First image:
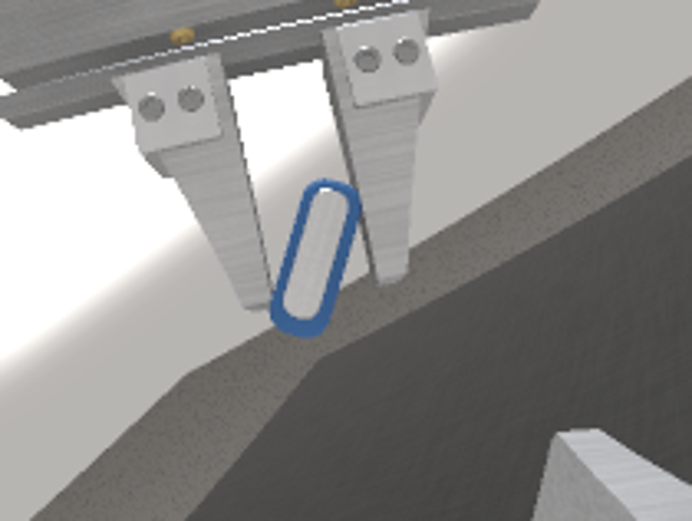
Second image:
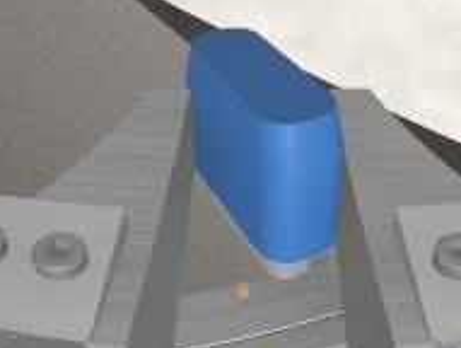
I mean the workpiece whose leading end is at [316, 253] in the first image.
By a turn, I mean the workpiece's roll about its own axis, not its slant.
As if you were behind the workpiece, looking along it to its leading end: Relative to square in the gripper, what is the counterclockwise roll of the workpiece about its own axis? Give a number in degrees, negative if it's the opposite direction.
28
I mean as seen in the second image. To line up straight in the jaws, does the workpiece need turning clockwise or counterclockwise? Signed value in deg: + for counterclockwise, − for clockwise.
-28
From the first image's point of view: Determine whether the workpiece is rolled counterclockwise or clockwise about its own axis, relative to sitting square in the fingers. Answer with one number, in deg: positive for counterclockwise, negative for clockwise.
-28
